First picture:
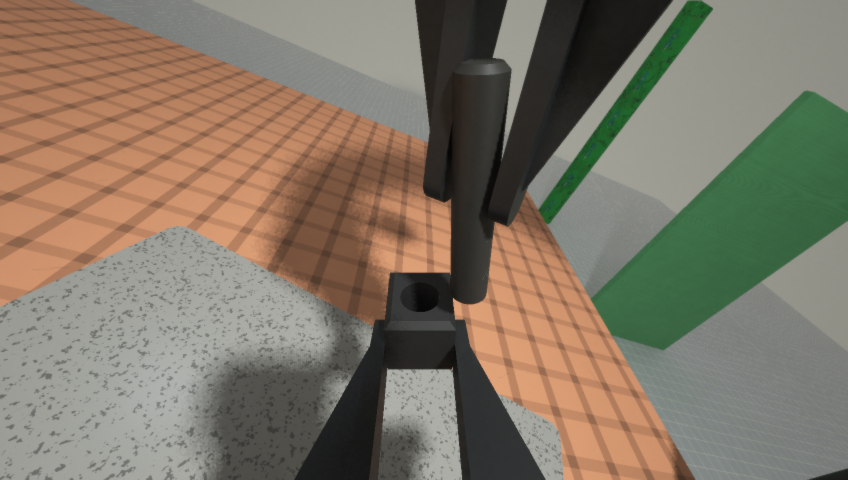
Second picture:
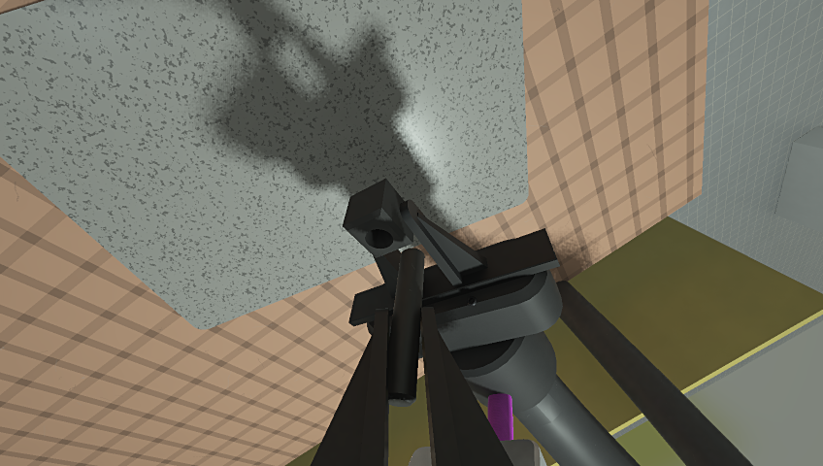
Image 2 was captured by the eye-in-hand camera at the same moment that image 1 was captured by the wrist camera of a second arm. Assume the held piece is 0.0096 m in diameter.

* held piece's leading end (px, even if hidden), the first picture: [468, 294]
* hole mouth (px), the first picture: [420, 296]
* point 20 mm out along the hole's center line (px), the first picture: [420, 244]
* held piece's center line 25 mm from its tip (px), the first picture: [473, 214]
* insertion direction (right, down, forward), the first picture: [0.00, 0.79, 0.61]
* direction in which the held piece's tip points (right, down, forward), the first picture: [0.05, 0.80, 0.60]
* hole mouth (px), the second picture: [379, 239]
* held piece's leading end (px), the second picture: [413, 253]
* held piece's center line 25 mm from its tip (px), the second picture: [407, 309]
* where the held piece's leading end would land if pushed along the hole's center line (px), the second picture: [413, 238]
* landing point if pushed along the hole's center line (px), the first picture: [465, 314]
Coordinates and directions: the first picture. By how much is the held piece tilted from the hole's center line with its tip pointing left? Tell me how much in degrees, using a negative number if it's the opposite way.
-2.8
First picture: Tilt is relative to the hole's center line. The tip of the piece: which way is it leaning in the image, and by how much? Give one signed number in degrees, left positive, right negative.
-2.8°
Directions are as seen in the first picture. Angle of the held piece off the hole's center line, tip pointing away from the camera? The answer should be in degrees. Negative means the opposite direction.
-0.4
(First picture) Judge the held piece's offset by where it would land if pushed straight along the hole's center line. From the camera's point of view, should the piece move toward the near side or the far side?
Toward the far side.
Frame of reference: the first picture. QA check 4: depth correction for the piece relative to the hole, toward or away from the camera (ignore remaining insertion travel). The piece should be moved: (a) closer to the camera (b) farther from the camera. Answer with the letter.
b
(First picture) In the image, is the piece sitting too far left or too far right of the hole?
Right
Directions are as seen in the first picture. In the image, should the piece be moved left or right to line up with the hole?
Left
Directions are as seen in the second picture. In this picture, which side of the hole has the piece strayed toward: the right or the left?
It has strayed toward the right.
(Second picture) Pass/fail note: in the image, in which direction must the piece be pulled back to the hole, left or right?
Left
